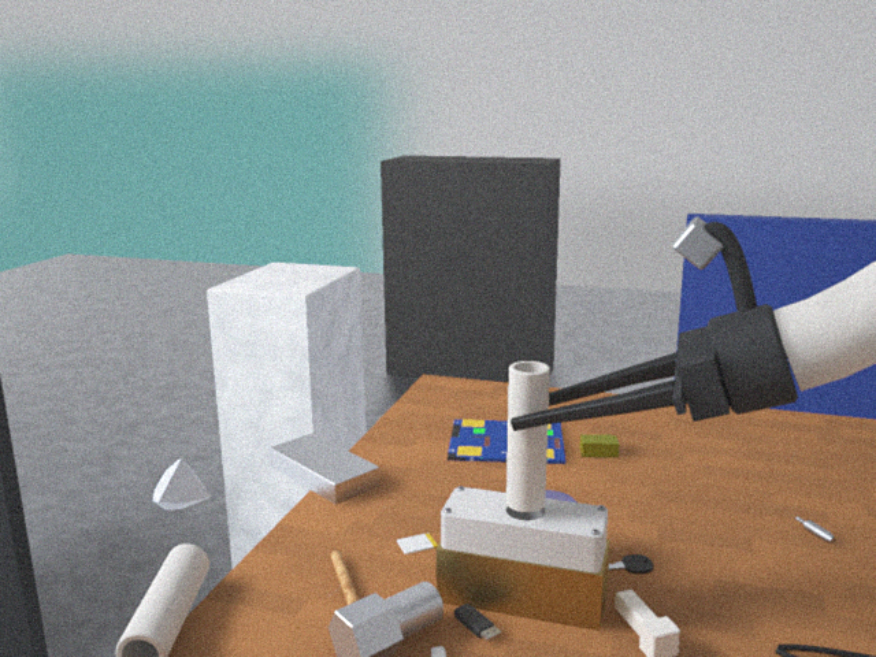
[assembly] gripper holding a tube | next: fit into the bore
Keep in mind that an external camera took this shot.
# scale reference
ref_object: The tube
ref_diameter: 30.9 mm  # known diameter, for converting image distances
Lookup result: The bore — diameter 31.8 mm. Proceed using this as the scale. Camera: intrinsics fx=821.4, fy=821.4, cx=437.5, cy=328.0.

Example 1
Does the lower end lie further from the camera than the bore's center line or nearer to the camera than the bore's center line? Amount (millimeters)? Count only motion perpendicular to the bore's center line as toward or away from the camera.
Unclear from this view: probably between 5 mm nearer and 5 mm further. I'd look again from closer, or from another side.

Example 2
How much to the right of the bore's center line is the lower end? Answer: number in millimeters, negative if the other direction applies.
0
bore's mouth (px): (525, 510)
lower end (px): (525, 502)
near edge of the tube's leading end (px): (525, 512)
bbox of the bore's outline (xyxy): [505, 501, 545, 520]
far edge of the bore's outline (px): (525, 501)
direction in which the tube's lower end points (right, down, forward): [0.01, 0.96, 0.29]
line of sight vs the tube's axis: 62°
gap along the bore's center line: 7 mm
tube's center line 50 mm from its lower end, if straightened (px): (527, 445)
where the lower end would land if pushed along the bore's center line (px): (525, 510)
